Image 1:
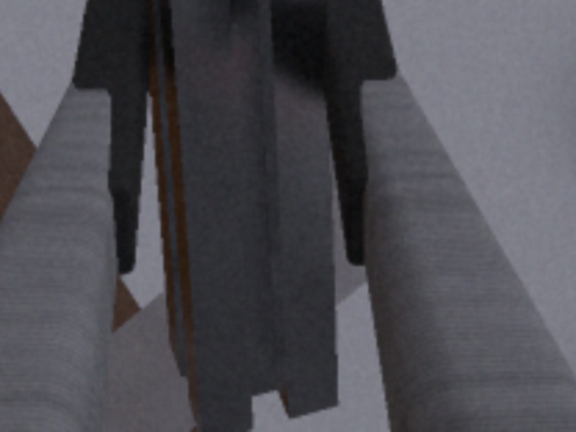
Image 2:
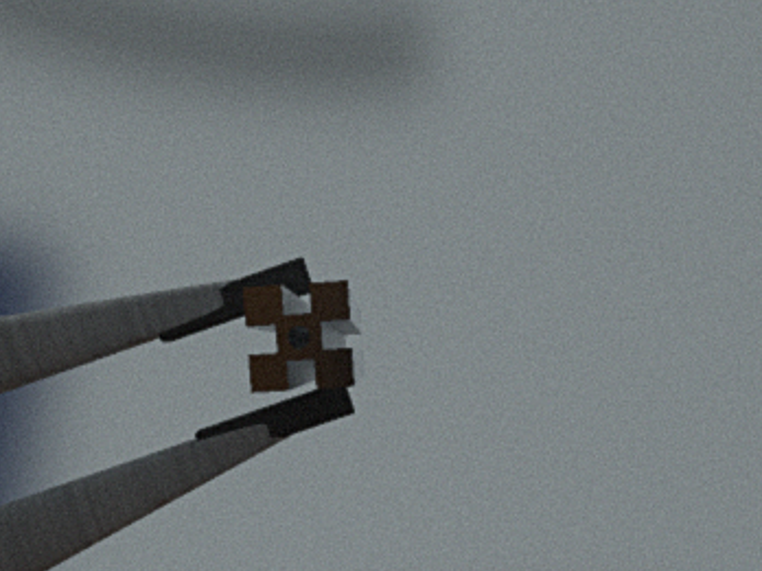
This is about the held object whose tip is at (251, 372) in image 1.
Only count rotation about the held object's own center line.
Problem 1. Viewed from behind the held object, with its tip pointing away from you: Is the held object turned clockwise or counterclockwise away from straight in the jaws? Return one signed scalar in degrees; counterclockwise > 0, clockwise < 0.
15

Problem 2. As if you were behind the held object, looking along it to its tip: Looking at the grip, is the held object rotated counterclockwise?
Yes

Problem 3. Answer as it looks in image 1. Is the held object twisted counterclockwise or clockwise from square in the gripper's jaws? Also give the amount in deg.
15° counterclockwise

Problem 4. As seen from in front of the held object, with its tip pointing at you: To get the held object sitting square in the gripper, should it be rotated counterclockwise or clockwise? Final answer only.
Counterclockwise
